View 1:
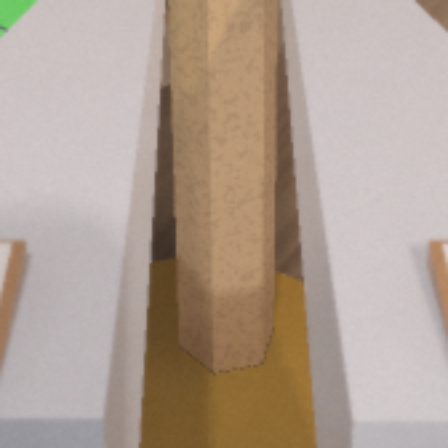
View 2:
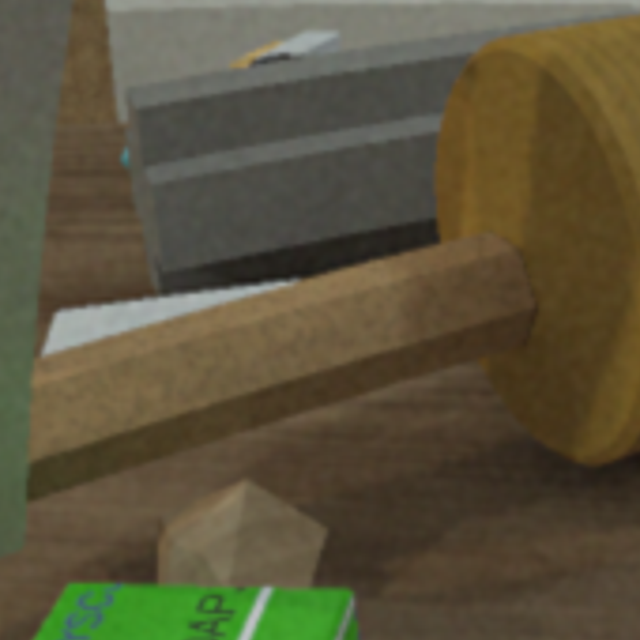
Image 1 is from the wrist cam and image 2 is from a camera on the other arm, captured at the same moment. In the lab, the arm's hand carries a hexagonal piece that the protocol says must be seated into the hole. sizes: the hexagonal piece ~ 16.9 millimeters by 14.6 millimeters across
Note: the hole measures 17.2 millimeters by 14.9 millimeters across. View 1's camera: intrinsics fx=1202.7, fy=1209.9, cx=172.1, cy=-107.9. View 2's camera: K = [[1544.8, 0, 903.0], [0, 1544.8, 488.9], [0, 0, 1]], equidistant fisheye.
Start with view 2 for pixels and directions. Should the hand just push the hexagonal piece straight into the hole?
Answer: Yes. It's lined up and straight, so slide it straight in.
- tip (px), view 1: [226, 336]
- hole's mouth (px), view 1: [226, 336]
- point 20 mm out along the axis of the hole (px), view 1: [226, 245]
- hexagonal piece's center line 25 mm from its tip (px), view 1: [225, 221]
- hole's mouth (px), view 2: [507, 288]
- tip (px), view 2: [506, 288]
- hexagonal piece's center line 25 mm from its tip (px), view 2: [346, 333]
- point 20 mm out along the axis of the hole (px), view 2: [380, 324]
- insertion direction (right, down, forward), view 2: [0.74, -0.30, 0.60]
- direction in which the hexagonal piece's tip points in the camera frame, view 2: [0.74, -0.30, 0.60]
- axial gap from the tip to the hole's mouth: 0.2 mm
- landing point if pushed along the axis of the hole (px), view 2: [507, 288]
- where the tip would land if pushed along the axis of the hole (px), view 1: [226, 337]
